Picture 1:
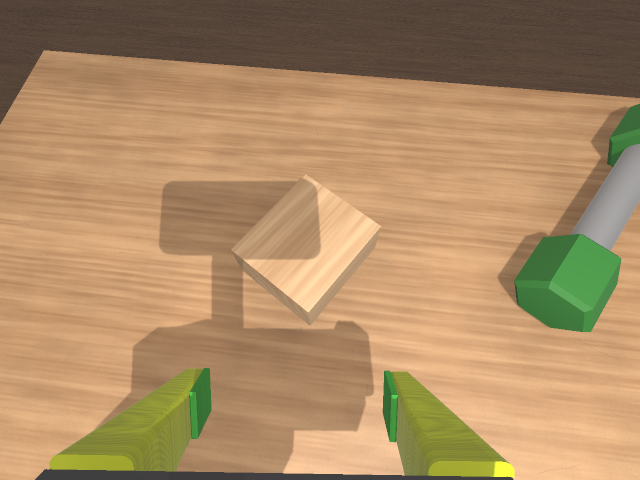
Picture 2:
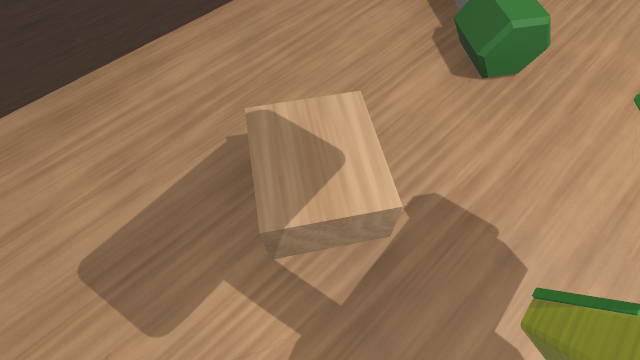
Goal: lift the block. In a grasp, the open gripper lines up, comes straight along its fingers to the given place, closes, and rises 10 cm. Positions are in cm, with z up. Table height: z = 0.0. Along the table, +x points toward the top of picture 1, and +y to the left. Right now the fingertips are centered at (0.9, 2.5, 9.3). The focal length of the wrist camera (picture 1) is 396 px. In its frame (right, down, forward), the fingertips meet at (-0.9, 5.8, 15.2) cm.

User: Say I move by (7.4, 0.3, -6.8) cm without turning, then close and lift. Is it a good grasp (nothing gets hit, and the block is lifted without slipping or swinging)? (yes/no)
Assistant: no

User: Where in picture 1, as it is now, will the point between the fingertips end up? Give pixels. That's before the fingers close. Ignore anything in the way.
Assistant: (301, 272)
